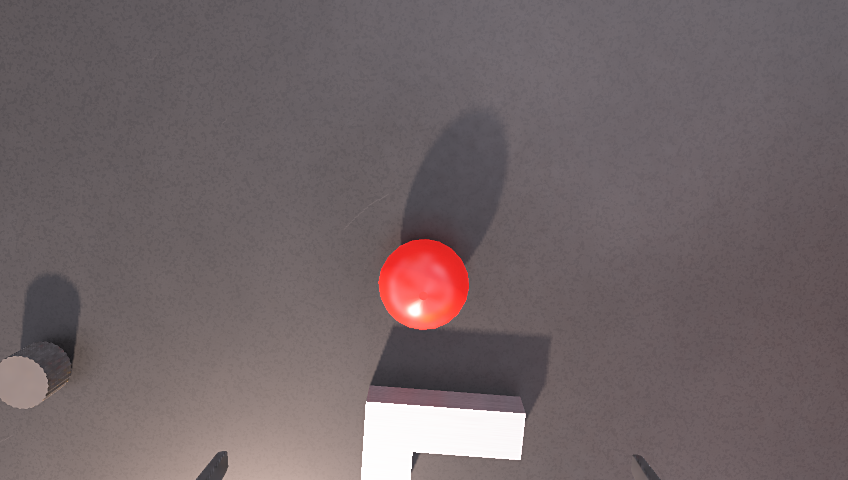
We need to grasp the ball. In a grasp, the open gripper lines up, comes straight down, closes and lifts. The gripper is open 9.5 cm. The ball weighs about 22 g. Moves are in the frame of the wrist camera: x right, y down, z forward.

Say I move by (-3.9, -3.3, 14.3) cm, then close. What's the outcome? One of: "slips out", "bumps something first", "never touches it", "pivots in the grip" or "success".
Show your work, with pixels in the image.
Open fingertips: (236, 281) and (446, 282)
Their height above the table: 2.7 cm
Way in: a finger hits the ball at (447, 292).
Answer: bumps something first

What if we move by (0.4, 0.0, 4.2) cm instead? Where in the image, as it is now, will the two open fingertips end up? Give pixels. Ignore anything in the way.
(284, 412) and (601, 415)

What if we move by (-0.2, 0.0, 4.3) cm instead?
(262, 412) and (578, 414)

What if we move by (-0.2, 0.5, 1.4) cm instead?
(235, 460) and (604, 464)

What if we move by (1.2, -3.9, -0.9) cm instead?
(270, 297) and (700, 300)

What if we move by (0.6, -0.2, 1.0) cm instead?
(265, 437) and (644, 440)

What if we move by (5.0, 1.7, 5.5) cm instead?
(435, 455) and (734, 457)

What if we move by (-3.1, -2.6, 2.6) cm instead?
(144, 333) and (490, 336)

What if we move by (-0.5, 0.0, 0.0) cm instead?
(207, 459) and (610, 463)
